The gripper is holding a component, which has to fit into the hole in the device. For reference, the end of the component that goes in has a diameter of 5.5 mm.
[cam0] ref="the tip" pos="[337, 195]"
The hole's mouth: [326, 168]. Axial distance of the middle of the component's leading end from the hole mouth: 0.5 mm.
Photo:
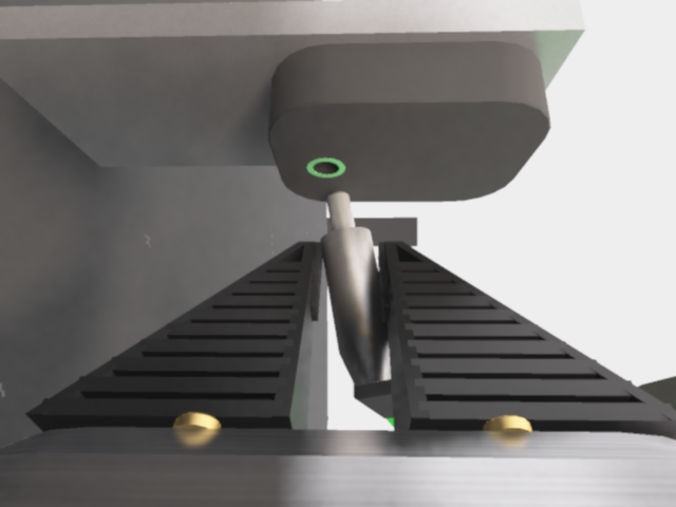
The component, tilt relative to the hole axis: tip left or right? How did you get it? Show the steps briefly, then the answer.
Tip at [337, 195]
30 mm back along its center line: [360, 317]
If it were straight, that would be at [336, 319]
The difference has a component of 24.2 px right
At about 4.55 px/mm, that's 24.2 / 4.55 = 5.3 mm
Its rear end leans asin(5.3 / 30) = 10° that way, so its tip points left
Answer: Left
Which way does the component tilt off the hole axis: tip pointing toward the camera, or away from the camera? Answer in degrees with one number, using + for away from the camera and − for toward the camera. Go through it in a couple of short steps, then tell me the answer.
If it were straight, the component would be seen about 64° from end-on
It's seen about 64° from end-on
Its rear end leans 64 - 64 = 0°
Answer: 0
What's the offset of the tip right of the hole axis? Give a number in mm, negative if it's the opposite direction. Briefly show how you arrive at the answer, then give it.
Tip at [337, 195], hole at [326, 168]
Gap along the axis ≈ 0.5 mm
Pushed straight in, it lands at [337, 193]
Its miss has a component of 11.3 px right
Scale that way ≈ 4.38 px/mm
Offset = 11.3 / 4.38 = 2.6 mm
Answer: 2.6
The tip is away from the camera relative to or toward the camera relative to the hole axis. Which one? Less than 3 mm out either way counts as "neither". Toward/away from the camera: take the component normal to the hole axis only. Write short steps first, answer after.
Tip at [337, 195], hole at [326, 168]
Gap along the axis ≈ 0.5 mm
Pushed straight in, it lands at [337, 193]
Its miss has a component of 24.8 px away from the camera
Scale that way ≈ 2.06 px/mm
Offset = 24.8 / 2.06 = 12.0 mm
Answer: Away
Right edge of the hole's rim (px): [339, 168]
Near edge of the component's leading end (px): [337, 191]
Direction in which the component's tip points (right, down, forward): [-0.17, -0.94, 0.31]
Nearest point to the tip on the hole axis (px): [326, 170]
